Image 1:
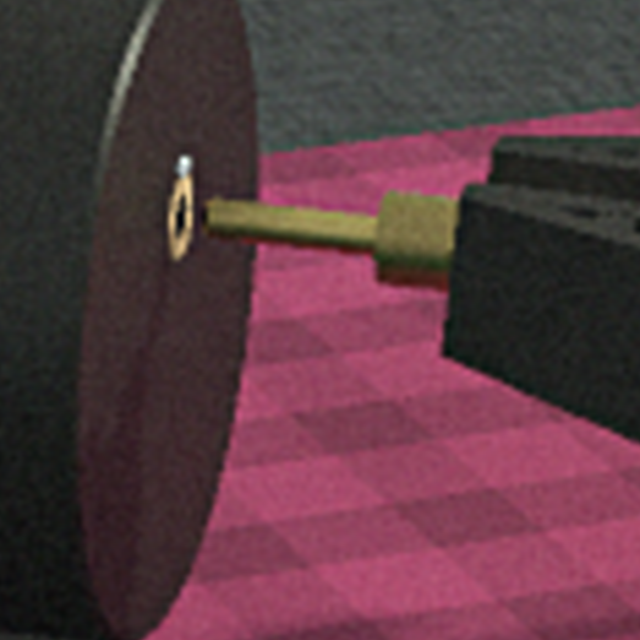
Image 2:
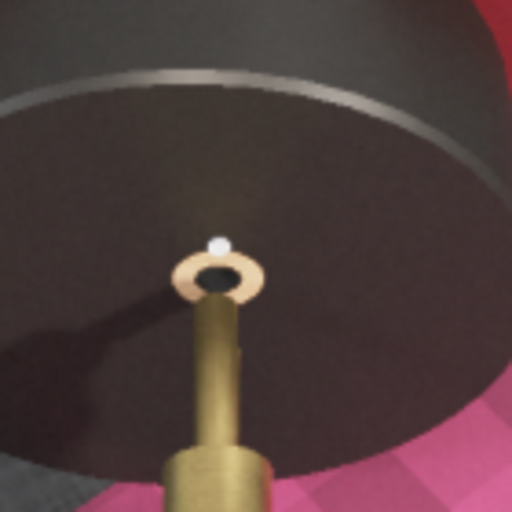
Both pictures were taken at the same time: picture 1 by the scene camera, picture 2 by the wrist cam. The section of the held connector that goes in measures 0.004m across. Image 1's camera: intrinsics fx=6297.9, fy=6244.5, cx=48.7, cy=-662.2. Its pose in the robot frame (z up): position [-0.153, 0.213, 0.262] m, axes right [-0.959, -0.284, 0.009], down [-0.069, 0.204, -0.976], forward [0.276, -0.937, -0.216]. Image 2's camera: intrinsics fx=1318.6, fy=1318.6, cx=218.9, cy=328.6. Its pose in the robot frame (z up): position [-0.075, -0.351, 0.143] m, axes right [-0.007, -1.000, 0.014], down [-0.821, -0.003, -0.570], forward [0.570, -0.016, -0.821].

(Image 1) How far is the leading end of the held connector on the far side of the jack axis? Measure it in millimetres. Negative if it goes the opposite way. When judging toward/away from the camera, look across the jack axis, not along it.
-0.2

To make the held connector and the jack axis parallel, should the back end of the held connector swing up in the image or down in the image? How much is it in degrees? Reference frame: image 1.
0 degrees
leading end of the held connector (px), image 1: [206, 218]
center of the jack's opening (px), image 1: [180, 216]
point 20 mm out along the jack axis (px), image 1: [378, 237]
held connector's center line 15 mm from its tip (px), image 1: [354, 234]
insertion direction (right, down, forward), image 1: [-0.96, -0.07, 0.28]
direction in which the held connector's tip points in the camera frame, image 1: [-0.96, -0.07, 0.28]
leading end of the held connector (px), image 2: [216, 300]
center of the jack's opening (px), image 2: [218, 279]
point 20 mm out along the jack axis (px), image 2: [219, 466]
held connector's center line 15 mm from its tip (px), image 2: [217, 441]
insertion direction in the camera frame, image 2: [-0.01, -0.82, 0.57]
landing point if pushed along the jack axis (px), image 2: [216, 278]
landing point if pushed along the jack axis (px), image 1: [180, 215]

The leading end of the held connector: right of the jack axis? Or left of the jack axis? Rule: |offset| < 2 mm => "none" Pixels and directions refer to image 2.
none
